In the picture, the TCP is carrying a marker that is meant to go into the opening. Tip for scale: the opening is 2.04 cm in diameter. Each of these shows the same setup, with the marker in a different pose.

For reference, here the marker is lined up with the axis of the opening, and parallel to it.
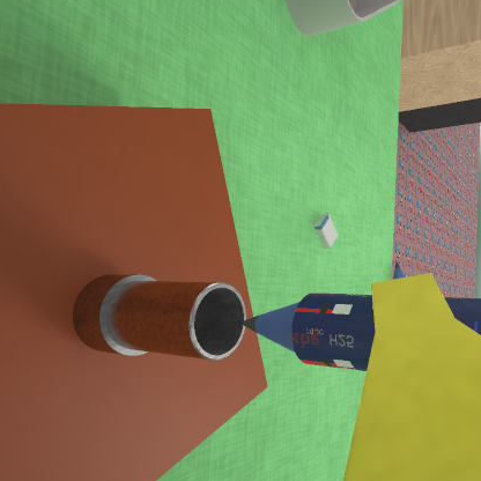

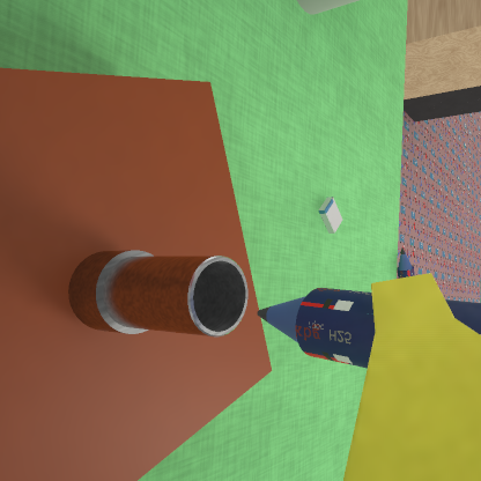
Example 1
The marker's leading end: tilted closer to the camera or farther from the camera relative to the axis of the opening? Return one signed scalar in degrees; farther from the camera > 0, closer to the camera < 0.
6

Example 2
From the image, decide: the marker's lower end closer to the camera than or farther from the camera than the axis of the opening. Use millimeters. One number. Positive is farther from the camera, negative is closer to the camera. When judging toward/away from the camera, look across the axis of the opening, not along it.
10.7

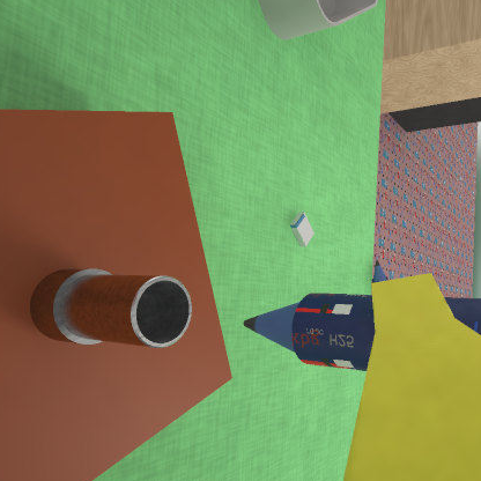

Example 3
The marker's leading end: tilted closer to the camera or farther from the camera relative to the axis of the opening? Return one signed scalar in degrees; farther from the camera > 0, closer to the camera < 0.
0

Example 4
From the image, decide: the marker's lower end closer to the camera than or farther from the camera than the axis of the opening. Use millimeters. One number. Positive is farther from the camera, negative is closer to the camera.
1.1

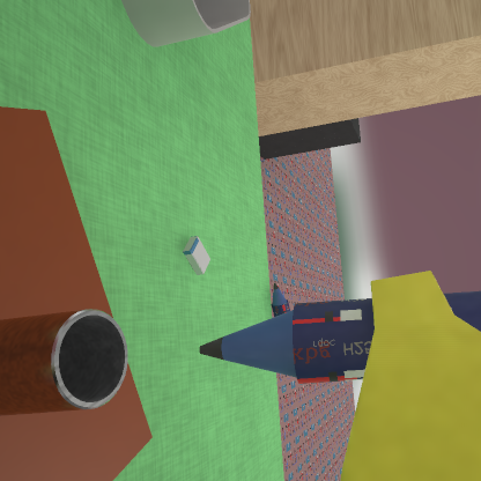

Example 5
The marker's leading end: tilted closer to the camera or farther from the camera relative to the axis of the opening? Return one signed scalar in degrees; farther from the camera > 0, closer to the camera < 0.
-12

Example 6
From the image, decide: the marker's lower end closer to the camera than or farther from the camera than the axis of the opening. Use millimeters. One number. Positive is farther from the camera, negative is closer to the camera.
4.5

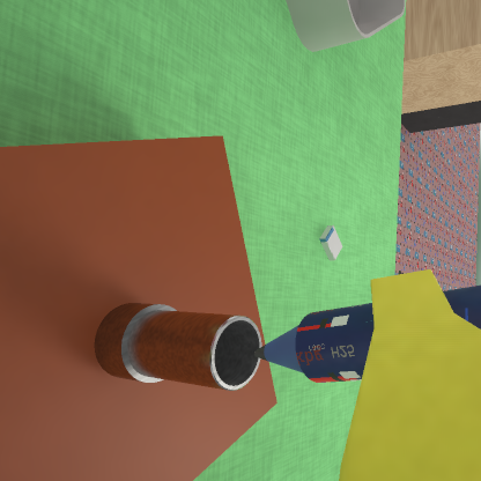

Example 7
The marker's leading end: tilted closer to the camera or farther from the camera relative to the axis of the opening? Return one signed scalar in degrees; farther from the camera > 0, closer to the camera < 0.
6

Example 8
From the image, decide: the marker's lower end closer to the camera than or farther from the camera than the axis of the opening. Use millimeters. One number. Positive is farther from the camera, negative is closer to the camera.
-3.1

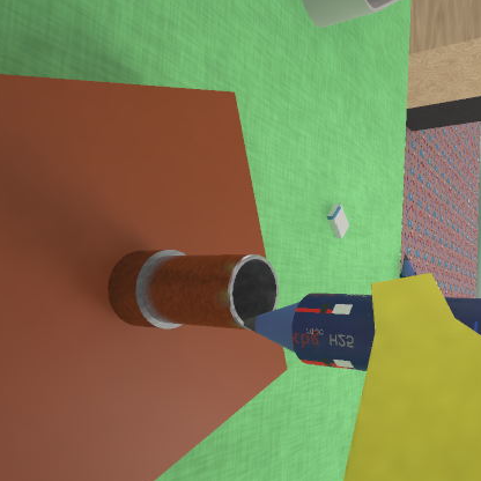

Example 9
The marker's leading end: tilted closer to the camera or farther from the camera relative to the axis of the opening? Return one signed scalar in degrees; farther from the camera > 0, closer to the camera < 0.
0

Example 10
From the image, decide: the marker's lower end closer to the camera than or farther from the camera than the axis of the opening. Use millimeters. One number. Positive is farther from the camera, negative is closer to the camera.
-6.1
